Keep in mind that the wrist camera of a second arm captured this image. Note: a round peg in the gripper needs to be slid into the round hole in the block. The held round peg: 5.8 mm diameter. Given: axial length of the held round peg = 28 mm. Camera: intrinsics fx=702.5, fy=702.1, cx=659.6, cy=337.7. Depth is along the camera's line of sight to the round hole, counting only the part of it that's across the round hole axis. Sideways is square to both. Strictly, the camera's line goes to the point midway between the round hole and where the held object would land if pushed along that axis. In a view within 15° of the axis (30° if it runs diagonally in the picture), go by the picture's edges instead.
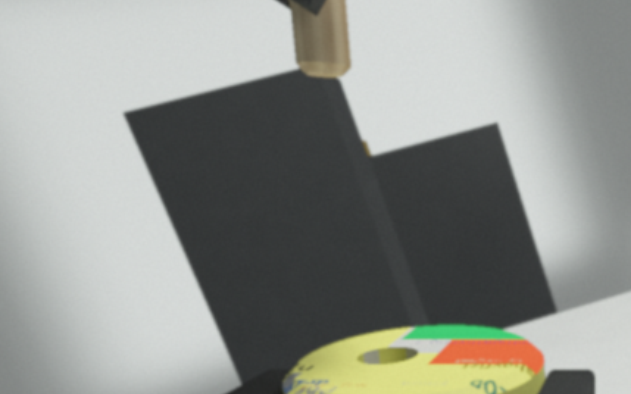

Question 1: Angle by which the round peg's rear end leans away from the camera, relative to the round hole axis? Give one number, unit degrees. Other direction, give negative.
3

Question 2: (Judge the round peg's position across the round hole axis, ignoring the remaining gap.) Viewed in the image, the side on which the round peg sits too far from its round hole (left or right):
Left

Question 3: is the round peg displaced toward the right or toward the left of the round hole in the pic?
toward the left

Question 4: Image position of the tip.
(324, 75)

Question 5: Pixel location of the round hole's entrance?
(388, 355)

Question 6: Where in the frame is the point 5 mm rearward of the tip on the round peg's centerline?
(320, 28)

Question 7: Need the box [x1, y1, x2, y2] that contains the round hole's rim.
[356, 346, 418, 364]

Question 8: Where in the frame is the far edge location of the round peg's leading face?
(325, 76)

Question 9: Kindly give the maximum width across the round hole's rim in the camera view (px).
62 px

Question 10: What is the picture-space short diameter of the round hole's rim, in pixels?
17 px

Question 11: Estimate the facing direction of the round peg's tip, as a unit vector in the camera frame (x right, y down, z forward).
[-0.02, 0.97, 0.23]

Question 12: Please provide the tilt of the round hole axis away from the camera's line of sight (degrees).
73°

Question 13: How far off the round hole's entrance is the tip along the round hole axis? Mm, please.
34.2 mm

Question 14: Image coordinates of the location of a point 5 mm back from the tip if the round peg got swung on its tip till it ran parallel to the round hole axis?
(318, 27)

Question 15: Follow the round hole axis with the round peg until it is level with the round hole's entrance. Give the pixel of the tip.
(361, 359)
